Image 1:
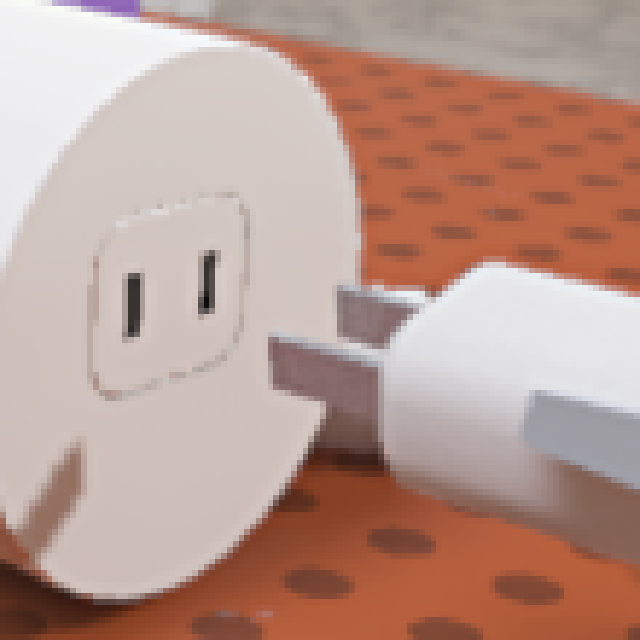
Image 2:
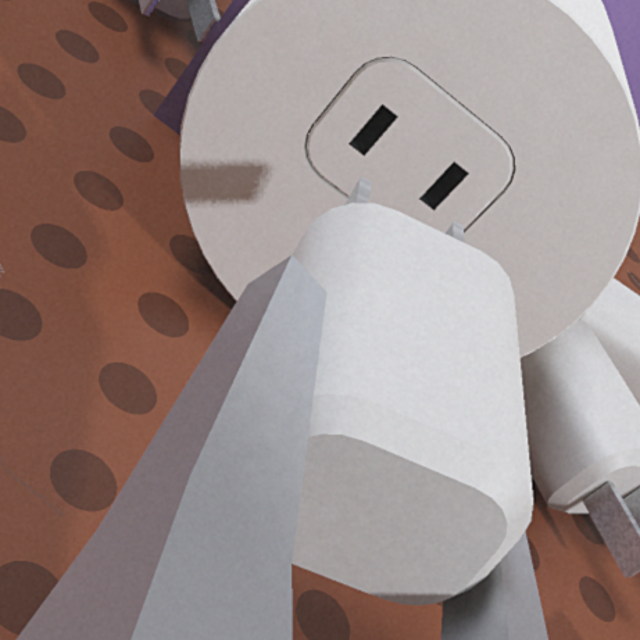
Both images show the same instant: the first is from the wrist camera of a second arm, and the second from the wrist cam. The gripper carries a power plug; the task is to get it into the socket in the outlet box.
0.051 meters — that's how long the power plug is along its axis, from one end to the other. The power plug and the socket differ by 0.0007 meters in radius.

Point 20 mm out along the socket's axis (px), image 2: [394, 224]
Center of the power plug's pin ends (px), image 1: [304, 333]
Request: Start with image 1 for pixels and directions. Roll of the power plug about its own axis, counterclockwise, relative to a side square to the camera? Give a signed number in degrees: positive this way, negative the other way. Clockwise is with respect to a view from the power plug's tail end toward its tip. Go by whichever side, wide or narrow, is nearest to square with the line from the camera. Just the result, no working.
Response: 33
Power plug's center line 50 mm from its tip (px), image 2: [375, 519]
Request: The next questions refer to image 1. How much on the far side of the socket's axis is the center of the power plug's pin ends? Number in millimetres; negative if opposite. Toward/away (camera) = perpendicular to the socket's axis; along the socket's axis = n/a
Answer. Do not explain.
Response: 1
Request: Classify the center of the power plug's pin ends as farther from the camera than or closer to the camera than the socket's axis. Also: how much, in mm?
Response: Farther, 1 mm
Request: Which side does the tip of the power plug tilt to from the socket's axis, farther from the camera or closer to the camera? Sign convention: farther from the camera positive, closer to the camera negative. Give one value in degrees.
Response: -4
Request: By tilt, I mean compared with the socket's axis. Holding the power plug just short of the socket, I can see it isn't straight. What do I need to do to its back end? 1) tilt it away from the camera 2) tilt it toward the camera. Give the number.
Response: 2
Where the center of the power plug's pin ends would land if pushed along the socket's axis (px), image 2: [413, 160]
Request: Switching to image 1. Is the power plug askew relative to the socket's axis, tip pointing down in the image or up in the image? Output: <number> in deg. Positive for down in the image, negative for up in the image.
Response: 2
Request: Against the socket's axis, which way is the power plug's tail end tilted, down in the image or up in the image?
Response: Up
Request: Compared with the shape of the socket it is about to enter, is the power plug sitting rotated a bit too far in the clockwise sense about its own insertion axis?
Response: No
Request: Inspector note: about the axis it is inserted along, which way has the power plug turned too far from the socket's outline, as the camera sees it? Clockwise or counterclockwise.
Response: counterclockwise
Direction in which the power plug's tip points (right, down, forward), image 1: [-0.70, -0.19, 0.69]
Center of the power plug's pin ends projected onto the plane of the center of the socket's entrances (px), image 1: [175, 291]
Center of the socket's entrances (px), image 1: [171, 294]
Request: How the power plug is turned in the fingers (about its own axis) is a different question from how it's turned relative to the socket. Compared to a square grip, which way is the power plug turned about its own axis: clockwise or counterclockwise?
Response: Counterclockwise
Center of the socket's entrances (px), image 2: [408, 158]
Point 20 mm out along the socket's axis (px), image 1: [314, 340]
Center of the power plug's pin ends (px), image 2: [400, 220]
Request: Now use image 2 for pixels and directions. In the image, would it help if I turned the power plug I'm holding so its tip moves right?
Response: Yes
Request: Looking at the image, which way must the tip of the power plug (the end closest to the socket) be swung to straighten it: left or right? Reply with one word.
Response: right
